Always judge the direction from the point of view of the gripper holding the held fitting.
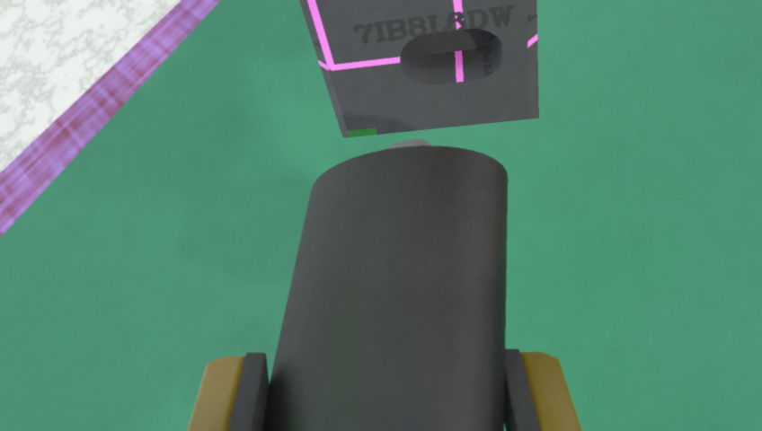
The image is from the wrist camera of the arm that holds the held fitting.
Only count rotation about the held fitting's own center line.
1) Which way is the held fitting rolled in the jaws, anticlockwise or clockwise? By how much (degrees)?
anticlockwise, 21.0°
